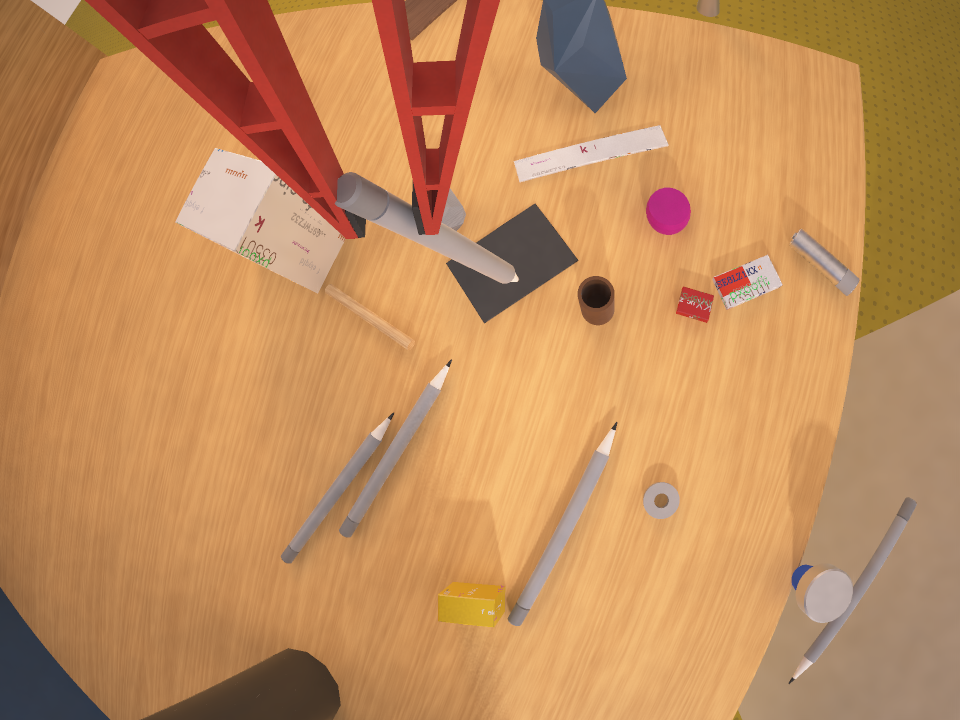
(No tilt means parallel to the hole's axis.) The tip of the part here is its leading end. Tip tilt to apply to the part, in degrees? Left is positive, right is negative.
+10°
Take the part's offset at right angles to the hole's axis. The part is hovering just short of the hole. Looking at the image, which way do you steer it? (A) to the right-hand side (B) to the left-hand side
A
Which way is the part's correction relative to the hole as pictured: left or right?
Right
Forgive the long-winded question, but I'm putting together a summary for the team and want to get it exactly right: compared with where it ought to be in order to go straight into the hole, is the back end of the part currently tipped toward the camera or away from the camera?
Toward
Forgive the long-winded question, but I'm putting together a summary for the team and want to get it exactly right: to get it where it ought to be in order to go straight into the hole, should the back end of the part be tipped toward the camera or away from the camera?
Away
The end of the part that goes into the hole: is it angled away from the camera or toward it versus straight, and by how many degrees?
Away from the camera, 4°
